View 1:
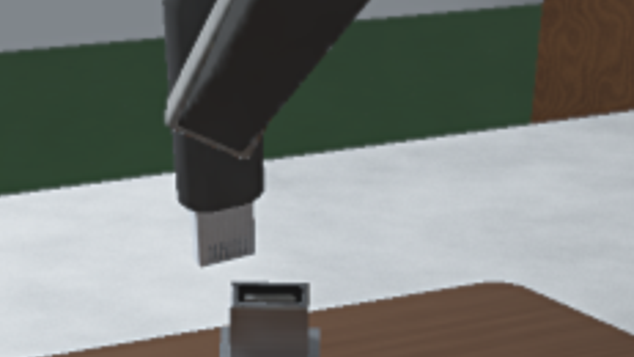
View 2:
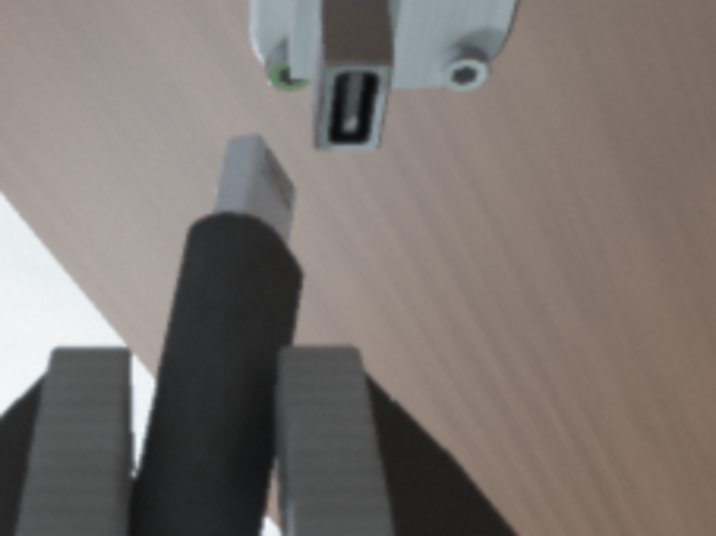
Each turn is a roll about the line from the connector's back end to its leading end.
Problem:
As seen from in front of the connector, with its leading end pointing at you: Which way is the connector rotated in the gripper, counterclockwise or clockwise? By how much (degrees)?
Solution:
26.0 degrees clockwise
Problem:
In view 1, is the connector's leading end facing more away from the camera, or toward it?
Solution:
Away
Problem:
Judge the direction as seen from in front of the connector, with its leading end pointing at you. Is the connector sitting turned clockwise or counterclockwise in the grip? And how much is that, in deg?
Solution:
26.0 degrees clockwise
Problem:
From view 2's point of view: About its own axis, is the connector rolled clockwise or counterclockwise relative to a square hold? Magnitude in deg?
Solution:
26.0 degrees counterclockwise
